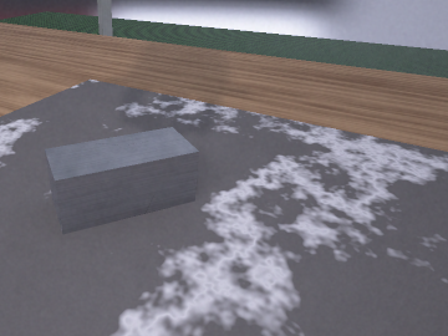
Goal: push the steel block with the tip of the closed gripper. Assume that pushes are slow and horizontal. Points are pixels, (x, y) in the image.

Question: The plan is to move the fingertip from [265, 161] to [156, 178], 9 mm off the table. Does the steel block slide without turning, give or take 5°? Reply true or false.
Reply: true
